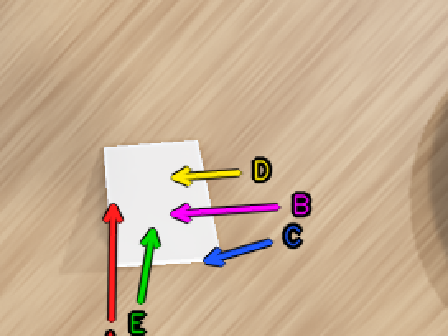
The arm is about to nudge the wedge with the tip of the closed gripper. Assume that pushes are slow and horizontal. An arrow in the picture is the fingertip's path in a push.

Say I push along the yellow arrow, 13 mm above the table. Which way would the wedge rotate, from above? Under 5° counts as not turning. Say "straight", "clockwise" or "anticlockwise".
anticlockwise
